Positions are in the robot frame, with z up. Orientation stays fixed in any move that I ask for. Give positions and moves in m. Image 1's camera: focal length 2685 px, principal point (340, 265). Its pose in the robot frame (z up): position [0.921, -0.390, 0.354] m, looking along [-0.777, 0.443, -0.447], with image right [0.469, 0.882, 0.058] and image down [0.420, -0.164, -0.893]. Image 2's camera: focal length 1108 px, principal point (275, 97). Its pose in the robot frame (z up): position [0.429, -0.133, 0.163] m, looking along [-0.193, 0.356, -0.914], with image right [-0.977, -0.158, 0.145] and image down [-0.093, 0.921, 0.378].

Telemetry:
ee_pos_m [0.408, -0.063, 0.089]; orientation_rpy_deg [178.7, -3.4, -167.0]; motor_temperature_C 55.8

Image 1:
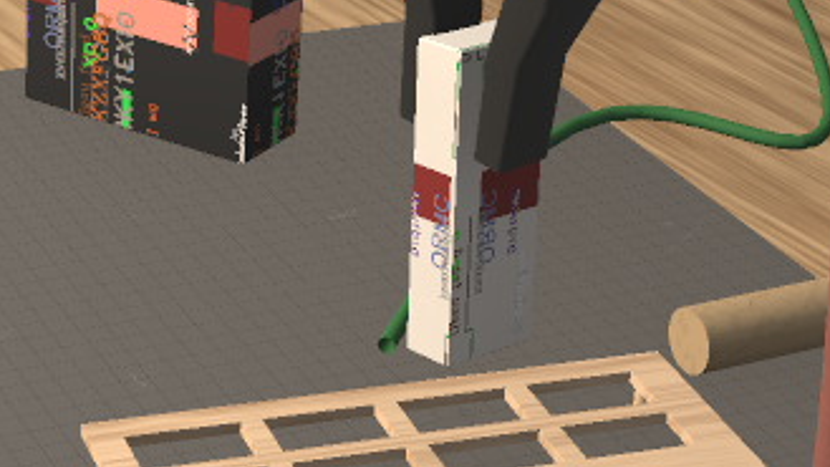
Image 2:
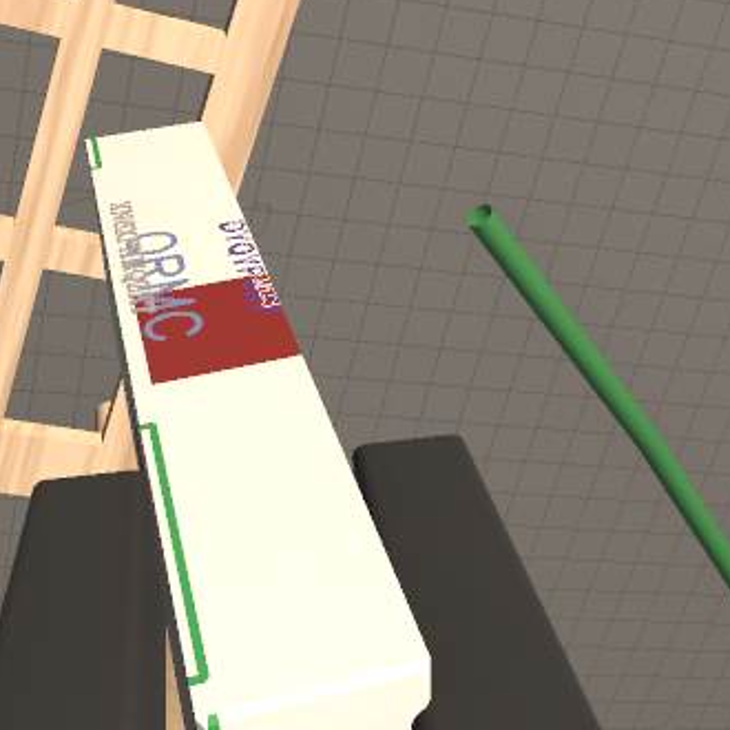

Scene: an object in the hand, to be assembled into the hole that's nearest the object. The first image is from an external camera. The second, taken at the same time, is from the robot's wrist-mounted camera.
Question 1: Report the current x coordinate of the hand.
0.408

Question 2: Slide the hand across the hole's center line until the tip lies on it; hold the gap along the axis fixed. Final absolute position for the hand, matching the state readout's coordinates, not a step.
[0.411, -0.065, 0.089]
